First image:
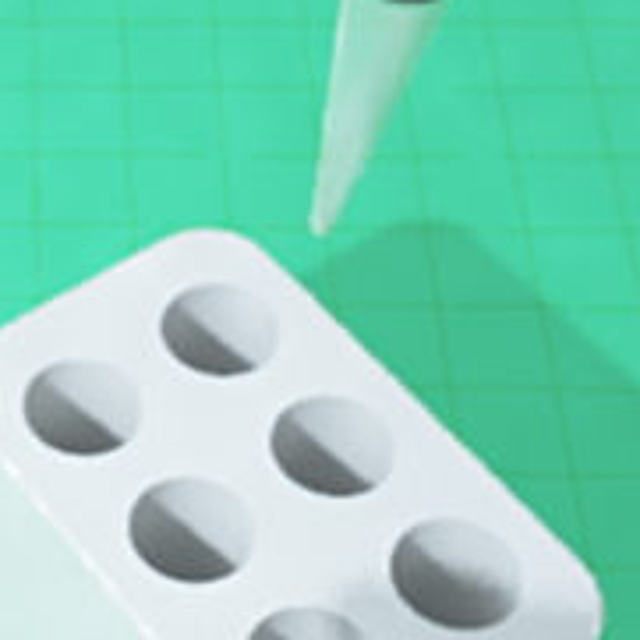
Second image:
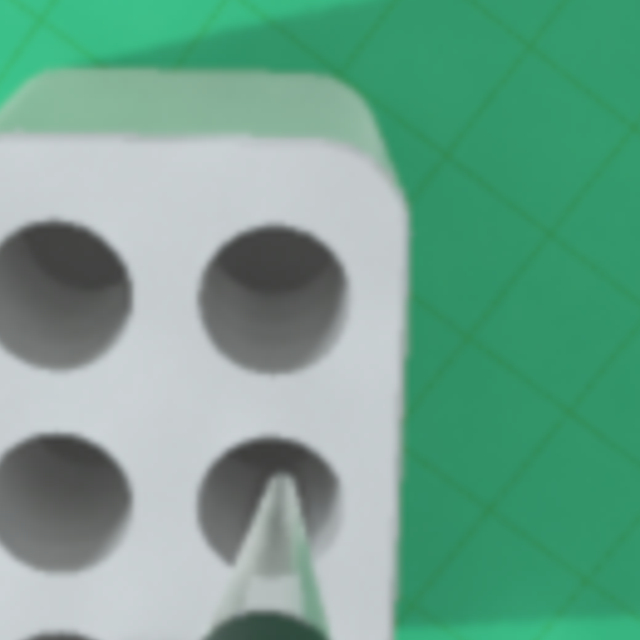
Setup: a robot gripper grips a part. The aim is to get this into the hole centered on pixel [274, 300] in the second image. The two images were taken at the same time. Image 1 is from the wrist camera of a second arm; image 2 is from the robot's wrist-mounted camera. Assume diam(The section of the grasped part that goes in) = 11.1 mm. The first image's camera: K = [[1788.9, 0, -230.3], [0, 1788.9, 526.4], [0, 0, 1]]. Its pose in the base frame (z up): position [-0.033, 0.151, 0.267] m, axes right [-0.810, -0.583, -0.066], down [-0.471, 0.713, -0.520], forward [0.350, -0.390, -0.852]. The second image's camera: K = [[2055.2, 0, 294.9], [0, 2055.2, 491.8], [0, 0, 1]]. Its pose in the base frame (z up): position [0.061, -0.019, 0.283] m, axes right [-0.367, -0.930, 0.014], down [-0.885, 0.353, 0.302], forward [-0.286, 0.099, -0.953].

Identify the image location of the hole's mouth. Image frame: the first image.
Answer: [219, 329]
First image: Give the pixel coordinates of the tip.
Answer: [321, 228]
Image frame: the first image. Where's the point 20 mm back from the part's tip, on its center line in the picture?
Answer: [356, 118]
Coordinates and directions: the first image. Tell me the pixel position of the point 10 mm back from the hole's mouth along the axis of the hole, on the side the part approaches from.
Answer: [230, 284]
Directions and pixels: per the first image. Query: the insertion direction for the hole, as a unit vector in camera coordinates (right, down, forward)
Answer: [0.07, 0.52, 0.85]
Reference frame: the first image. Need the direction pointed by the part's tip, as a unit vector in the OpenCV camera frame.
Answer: [0.07, 0.47, 0.88]
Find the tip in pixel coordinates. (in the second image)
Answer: [282, 485]
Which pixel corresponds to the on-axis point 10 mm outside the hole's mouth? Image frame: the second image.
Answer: [274, 321]
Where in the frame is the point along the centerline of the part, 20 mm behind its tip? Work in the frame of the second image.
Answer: [275, 564]
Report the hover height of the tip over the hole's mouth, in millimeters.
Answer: 31.5
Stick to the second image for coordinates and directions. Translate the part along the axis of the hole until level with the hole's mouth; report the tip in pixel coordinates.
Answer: [279, 400]
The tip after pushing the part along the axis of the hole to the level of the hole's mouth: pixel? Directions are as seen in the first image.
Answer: [276, 380]
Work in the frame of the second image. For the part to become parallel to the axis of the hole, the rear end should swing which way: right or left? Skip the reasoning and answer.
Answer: right
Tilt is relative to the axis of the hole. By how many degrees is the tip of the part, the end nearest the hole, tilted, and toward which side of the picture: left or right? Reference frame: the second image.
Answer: 2° to the right
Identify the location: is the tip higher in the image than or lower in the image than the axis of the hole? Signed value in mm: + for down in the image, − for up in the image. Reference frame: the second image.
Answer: 11.1
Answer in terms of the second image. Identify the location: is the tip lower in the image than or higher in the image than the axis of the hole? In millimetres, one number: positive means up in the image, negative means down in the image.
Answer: -11.1
